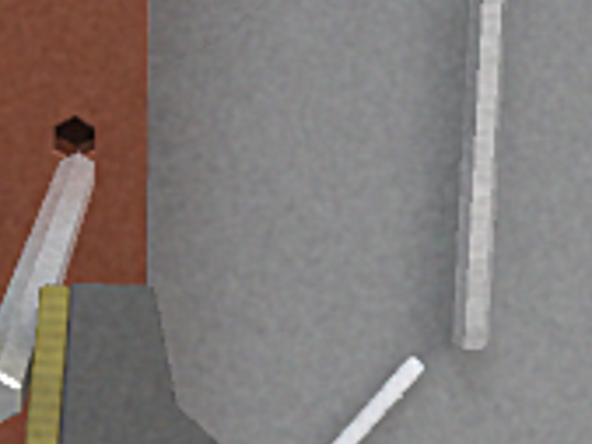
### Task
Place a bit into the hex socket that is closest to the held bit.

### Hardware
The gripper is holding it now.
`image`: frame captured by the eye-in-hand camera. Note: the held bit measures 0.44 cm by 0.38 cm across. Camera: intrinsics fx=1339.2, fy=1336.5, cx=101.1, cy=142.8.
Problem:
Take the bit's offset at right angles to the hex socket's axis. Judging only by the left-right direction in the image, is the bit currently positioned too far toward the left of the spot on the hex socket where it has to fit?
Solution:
No

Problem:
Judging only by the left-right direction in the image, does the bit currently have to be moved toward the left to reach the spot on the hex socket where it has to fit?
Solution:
Yes

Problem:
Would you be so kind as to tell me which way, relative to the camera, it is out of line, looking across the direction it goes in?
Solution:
Away from the camera

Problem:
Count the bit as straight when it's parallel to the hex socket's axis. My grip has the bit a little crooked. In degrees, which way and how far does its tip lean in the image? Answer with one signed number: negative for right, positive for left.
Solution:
-2°
